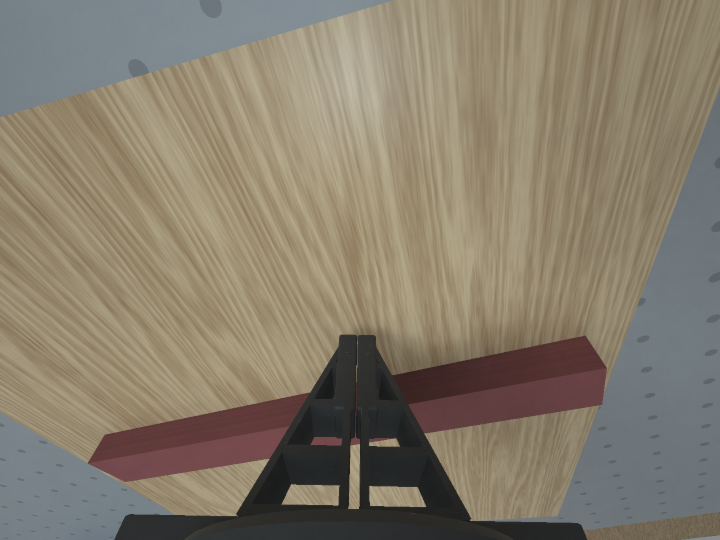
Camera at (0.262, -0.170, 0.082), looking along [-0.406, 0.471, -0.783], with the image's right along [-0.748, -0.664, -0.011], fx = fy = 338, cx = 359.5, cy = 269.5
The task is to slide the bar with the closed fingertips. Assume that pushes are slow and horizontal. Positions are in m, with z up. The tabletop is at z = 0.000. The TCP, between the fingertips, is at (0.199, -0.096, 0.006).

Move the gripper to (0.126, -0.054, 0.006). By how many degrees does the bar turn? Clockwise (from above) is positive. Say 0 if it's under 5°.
32

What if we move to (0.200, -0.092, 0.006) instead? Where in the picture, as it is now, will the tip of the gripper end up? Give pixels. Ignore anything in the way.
(348, 355)
